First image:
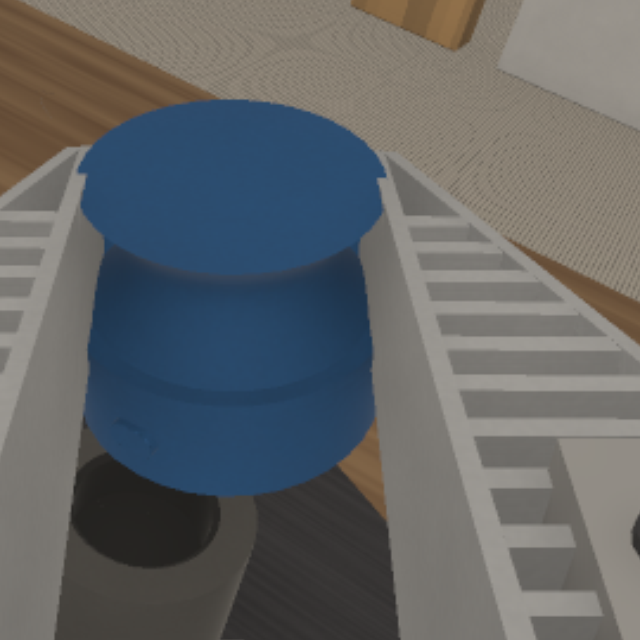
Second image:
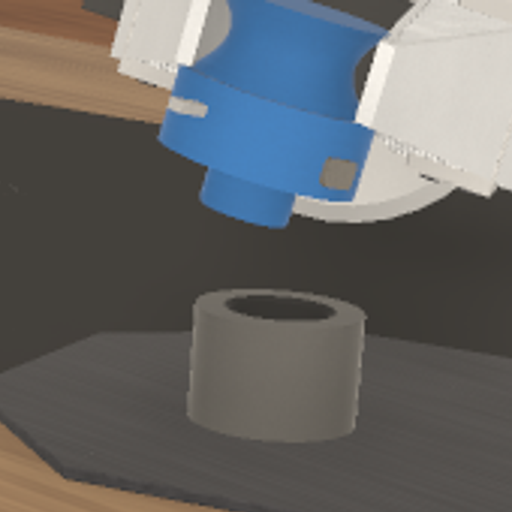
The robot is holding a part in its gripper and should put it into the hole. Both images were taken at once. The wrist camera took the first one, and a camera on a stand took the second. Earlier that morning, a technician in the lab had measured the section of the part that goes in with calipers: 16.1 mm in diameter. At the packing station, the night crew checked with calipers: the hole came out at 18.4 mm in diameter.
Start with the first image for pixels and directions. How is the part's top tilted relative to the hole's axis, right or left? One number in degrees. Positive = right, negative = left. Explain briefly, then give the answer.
Tip at (230, 422)
30 mm back along its center line: (232, 228)
If it were straight, that would be at (291, 224)
The difference has a component of 55.9 px left
At about 9.39 px/mm, that's 55.9 / 9.39 = 6.0 mm
Its top leans asin(6.0 / 30) = 12° that way, so its tip points right
Final answer: -12
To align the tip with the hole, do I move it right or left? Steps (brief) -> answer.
Tip at (230, 422), hole at (144, 504)
Gap along the axis ≈ 16.0 mm
Pushed straight in, it lands at (204, 508)
Its miss has a component of 58.3 px right
Scale that way ≈ 7.61 px/mm
Offset = 58.3 / 7.61 = 7.7 mm
Final answer: Left
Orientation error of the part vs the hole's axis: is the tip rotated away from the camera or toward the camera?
Away
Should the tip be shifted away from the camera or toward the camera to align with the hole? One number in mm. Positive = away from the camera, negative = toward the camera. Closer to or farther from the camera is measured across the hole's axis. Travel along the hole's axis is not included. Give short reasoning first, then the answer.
The first image: tip at (230, 422), hole at (144, 504)
The second image: tip at (242, 213), hole at (280, 308)
Let g be the gap along the axis, d the offset away from the first image's camera, and s the offset to the right in the first image
s ≈ 7.7 mm
In the first image it looks 11.9 mm out along the axis: 0.67 g + 0.75 d - 0.03 s = 11.9
In the second image it looks 15.8 mm out along the axis: 0.98 g - 0.2 d + 0.07 s = 15.8
Solving: g = 16.0 mm, d = 1.9 mm
Final answer: -1.9
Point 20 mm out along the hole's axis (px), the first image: (173, 393)
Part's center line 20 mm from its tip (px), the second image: (276, 101)
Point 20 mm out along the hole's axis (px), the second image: (289, 194)
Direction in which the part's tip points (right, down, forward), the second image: [-0.29, 0.90, 0.33]
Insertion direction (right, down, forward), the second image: [-0.08, 0.93, 0.37]
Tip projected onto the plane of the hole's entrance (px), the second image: (236, 303)
